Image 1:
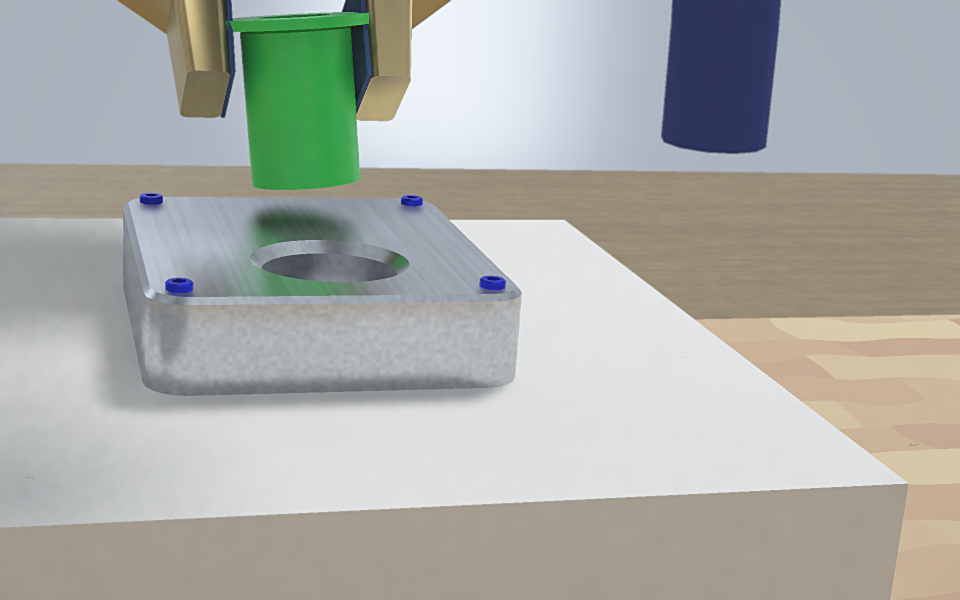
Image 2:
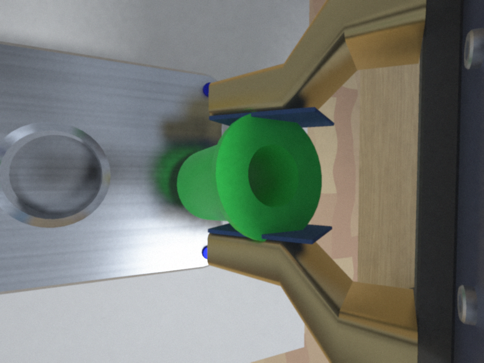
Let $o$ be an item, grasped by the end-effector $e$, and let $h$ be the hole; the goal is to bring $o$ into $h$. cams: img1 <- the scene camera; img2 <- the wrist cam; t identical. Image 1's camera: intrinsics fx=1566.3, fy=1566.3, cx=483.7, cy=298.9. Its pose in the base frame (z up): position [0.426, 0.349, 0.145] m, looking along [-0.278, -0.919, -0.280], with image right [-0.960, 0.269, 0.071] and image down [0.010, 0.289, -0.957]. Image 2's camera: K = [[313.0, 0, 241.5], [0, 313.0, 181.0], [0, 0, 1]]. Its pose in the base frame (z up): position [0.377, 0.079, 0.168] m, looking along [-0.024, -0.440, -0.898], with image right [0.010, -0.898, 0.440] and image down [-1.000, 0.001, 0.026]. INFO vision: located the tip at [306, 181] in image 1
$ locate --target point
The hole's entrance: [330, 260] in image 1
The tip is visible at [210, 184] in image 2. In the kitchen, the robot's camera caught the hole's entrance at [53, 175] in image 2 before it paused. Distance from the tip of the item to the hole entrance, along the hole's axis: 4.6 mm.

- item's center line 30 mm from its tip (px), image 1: [295, 29]
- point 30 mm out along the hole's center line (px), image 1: [337, 90]
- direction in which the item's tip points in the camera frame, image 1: [0.05, 0.98, 0.22]
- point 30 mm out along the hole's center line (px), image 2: [36, 176]
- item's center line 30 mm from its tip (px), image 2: [267, 176]
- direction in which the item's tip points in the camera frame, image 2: [-0.52, 0.07, 0.85]
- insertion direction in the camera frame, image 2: [-0.44, -0.03, 0.90]
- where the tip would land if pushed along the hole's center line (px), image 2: [205, 184]
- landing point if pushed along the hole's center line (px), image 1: [305, 204]
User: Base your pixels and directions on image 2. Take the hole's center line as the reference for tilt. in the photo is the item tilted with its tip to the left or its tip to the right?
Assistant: left
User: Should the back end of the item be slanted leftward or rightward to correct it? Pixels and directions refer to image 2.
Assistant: It should be slanted leftward.
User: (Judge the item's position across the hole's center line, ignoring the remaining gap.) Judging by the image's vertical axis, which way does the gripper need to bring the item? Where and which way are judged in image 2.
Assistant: Up
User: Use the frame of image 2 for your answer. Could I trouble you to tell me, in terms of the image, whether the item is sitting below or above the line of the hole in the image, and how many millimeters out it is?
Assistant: Below, 3 mm
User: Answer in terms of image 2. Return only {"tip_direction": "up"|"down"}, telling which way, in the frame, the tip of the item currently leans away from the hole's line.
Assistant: {"tip_direction": "down"}
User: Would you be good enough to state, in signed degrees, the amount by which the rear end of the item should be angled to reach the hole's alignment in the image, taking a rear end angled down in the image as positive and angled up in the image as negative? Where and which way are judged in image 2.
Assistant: +5°
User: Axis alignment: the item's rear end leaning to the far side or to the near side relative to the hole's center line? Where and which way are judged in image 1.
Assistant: far side
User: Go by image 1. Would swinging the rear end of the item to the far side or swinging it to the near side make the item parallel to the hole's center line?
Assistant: near side
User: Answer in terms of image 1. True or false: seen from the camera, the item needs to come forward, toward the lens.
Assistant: True
